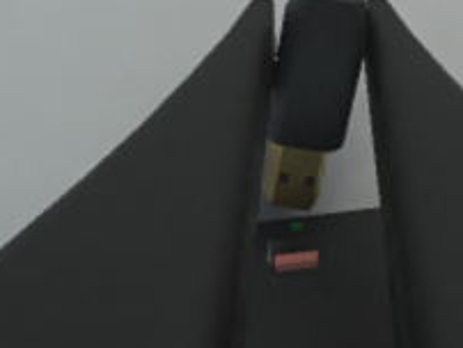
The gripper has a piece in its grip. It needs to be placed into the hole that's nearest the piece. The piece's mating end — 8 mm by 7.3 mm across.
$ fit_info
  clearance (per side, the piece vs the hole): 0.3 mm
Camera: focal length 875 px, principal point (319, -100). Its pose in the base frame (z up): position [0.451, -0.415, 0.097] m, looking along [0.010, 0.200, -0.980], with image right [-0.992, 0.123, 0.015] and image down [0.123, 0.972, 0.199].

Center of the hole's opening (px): (295, 252)
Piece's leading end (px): (291, 191)
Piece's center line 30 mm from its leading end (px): (326, 19)
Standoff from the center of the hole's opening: 11 mm
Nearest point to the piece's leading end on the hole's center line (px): (286, 188)
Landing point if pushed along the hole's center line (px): (300, 256)
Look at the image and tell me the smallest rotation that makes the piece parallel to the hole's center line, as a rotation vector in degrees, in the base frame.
[13, 0, 16]
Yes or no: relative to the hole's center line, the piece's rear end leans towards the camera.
Yes
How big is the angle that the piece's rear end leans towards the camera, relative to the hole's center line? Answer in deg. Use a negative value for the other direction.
15
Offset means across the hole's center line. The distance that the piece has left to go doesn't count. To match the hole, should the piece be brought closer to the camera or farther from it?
Farther
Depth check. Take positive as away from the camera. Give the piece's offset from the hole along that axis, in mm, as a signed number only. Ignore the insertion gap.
-1
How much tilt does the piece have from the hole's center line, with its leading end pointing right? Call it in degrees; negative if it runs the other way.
-15
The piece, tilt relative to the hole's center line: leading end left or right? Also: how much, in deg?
Left, 15°
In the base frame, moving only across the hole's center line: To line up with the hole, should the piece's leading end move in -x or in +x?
+x
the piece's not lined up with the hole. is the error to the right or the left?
to the right
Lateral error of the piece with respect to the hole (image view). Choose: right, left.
Right
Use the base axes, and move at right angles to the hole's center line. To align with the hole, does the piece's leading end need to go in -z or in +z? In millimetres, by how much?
-z, 1 mm
